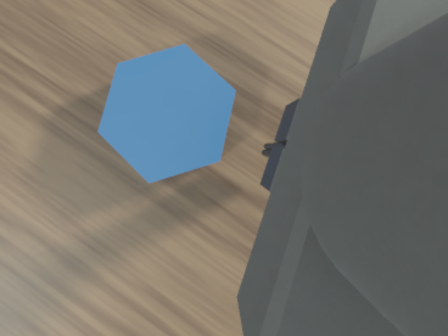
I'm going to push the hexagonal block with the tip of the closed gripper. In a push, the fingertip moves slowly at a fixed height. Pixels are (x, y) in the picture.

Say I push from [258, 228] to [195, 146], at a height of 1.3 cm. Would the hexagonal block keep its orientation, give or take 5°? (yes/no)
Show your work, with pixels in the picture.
In the picture, it goes mostly up.
The center of mass is at [170, 113].
The push's line passes through the center of mass.
Pushing up, through the center of mass, slides it with almost no turn.
Answer: yes
